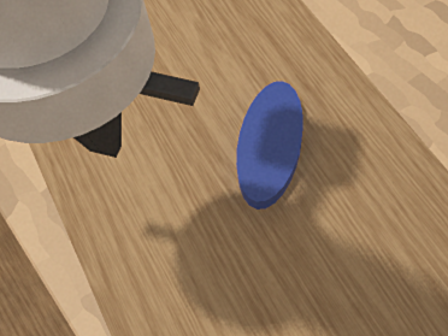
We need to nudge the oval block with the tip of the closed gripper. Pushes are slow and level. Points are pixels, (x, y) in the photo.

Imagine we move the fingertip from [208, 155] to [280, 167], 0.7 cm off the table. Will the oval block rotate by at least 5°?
Yes.
